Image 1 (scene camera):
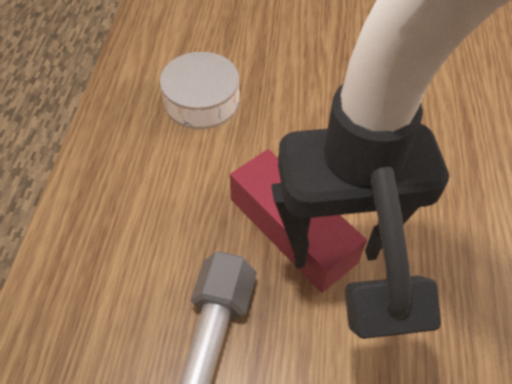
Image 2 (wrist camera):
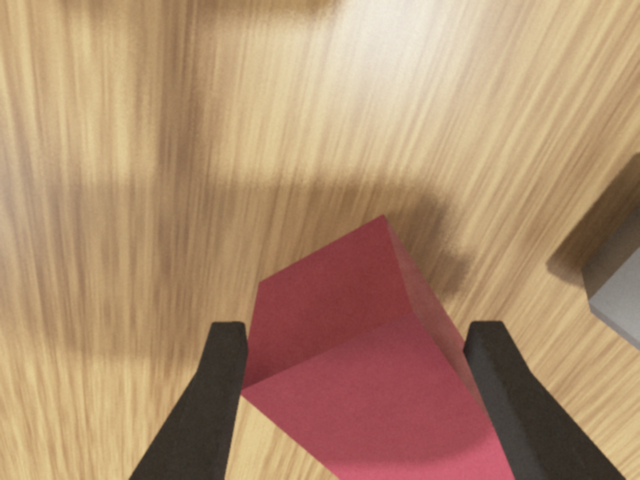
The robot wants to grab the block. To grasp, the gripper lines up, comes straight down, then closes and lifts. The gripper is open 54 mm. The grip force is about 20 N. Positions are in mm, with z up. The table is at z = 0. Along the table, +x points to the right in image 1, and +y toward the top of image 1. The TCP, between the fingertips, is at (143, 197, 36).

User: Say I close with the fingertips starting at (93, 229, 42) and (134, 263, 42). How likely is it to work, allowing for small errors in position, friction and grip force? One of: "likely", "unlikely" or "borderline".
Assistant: borderline
